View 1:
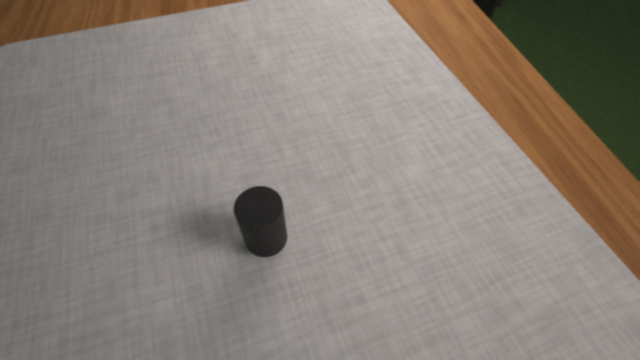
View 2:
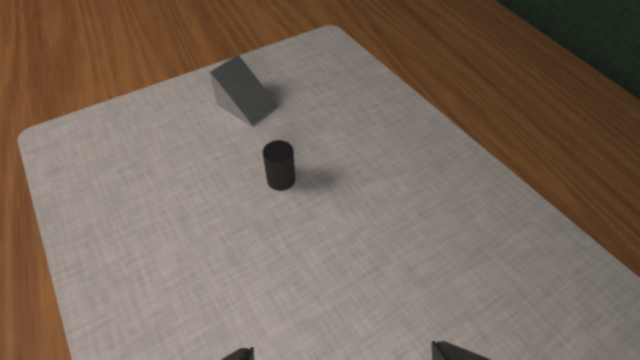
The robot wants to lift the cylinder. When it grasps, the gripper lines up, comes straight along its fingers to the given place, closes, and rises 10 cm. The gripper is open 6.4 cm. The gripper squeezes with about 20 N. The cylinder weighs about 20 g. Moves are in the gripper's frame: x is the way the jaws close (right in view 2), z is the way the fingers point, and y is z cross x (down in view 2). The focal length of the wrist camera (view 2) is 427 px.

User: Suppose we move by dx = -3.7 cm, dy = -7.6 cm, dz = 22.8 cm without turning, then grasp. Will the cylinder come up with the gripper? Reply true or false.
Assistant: true
